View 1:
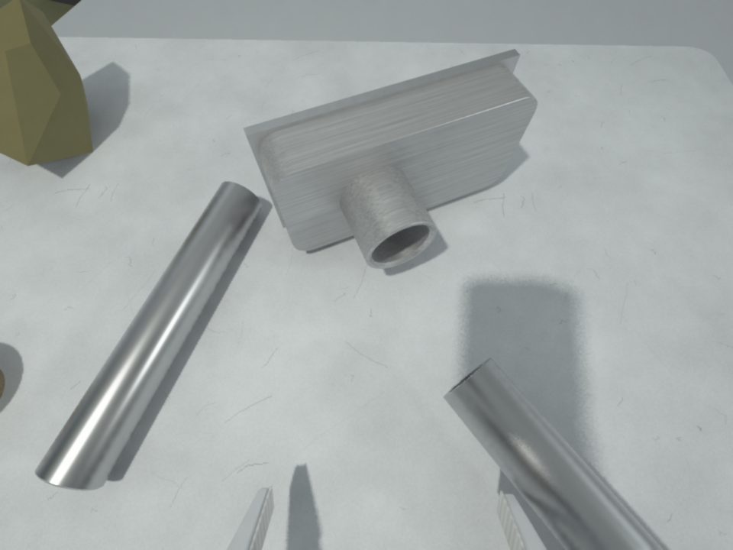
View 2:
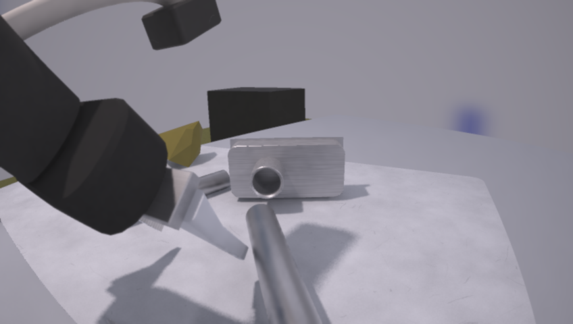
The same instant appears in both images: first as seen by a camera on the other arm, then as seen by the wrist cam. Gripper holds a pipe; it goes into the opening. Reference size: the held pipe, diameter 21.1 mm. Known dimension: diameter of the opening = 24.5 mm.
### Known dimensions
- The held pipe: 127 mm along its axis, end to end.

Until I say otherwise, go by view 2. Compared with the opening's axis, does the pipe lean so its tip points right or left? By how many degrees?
14 degrees left

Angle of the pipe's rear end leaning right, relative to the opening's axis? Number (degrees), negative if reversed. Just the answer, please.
+14

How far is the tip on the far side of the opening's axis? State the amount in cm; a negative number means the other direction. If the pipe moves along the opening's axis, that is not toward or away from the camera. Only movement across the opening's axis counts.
+0.49
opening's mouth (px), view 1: (402, 247)
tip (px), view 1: (466, 377)
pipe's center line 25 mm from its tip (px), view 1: (522, 442)
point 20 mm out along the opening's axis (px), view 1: (426, 291)
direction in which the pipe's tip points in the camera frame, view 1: [-0.60, -0.73, 0.33]
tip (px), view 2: (260, 217)
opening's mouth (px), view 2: (266, 183)
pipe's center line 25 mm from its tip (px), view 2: (266, 235)
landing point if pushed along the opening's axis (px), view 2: (266, 188)
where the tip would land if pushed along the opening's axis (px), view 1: (401, 253)

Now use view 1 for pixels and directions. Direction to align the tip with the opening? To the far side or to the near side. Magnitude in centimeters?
0.49 cm to the near side

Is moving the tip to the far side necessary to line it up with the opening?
no
